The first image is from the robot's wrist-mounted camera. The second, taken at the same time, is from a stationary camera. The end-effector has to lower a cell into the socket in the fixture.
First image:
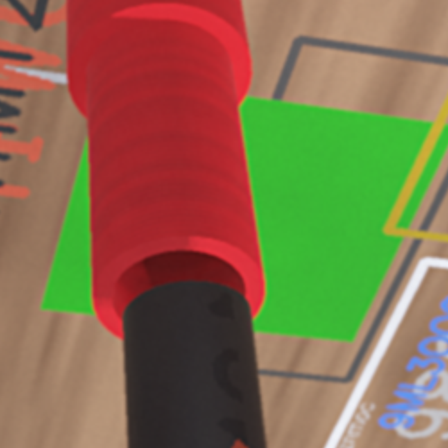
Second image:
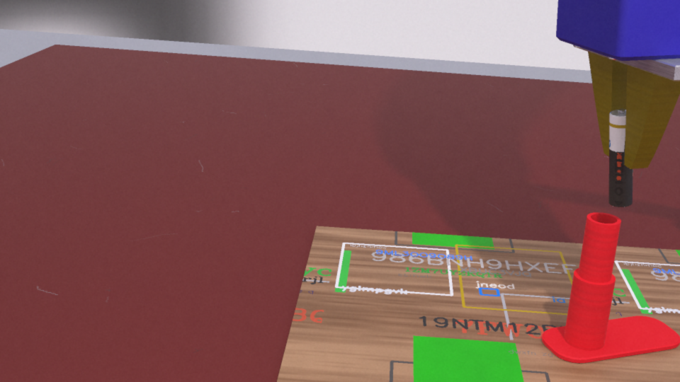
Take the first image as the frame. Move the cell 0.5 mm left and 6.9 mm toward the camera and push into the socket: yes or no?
No. That move goes the wrong way. Swing the cell's rear end 9 degrees toward the camera, pivoting on its tip. Move the cell 0.5 mm left and 6.9 mm away from the camera. Then push it straight in.
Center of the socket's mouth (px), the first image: [179, 295]
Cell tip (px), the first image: [186, 312]
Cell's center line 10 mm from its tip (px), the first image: [195, 426]
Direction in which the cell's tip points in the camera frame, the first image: [-0.06, -0.74, 0.67]
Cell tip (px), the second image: [620, 203]
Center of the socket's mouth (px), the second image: [603, 218]
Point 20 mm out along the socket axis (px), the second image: [610, 178]
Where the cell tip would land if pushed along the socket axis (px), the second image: [617, 218]
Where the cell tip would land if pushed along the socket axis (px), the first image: [180, 242]
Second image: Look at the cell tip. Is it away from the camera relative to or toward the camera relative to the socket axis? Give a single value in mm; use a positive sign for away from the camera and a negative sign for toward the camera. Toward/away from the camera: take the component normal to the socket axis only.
+3.3
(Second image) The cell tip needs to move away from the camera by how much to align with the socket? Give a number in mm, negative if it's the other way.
-3.3
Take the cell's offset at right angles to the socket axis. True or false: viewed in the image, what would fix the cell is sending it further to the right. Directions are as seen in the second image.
False
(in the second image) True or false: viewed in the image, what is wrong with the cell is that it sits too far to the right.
True
